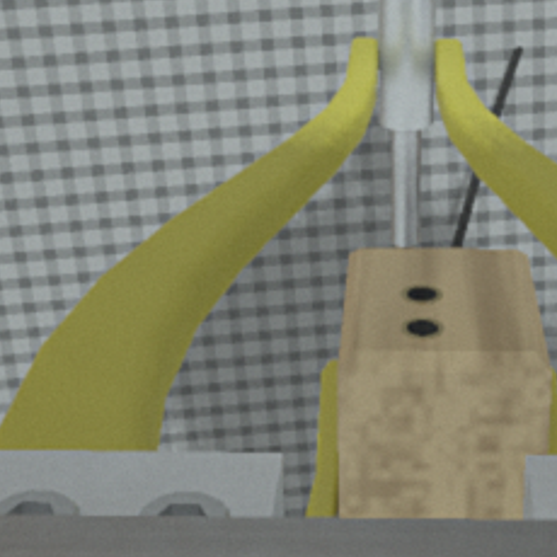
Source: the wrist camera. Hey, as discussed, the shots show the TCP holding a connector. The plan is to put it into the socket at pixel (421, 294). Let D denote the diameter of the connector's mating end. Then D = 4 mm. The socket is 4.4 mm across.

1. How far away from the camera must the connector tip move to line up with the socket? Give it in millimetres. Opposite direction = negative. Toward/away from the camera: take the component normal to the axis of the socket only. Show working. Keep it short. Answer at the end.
Leading end at (405, 244), socket at (421, 294)
Gap along the axis ≈ 10.5 mm
Pushed straight in, it lands at (404, 312)
Its miss has a component of 18.2 px towards the camera
Scale that way ≈ 3.47 px/mm
Offset = 18.2 / 3.47 = 5.2 mm
=> 5.2

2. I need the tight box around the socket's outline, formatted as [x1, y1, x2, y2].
[406, 287, 437, 301]

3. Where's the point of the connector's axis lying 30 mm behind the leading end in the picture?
(406, 33)

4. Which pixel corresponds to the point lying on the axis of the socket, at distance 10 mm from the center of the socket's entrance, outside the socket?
(422, 231)

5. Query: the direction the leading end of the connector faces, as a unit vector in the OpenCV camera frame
[0.00, 0.95, 0.32]

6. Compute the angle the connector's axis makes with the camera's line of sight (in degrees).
64°

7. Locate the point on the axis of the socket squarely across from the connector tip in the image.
(422, 227)
